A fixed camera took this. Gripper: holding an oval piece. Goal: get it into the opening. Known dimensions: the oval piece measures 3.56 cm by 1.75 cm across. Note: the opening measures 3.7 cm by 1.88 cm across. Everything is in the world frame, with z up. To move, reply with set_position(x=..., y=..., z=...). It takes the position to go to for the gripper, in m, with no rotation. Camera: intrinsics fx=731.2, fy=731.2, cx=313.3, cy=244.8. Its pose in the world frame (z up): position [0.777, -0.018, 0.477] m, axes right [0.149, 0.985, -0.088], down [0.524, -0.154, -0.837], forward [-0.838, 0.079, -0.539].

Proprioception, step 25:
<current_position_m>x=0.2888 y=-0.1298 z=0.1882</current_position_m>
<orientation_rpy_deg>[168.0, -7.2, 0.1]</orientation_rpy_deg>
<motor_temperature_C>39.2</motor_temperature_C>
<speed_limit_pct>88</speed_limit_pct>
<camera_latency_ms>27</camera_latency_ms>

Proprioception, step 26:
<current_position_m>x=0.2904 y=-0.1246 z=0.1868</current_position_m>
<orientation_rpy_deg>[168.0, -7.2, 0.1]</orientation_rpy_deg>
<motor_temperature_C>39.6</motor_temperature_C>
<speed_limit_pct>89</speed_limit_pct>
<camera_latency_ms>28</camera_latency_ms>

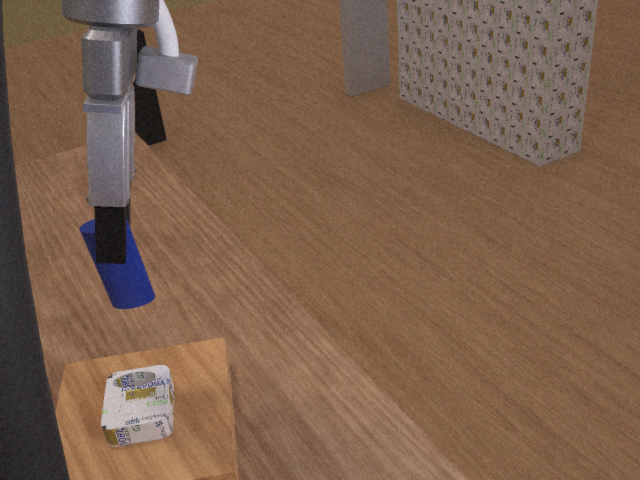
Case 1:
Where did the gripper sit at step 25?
x=0.2888 y=-0.1298 z=0.1882
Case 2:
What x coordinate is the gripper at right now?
0.2904 m
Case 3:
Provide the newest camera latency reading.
28 ms
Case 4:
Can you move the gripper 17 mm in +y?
set_position(x=0.2904, y=-0.1076, z=0.1868)
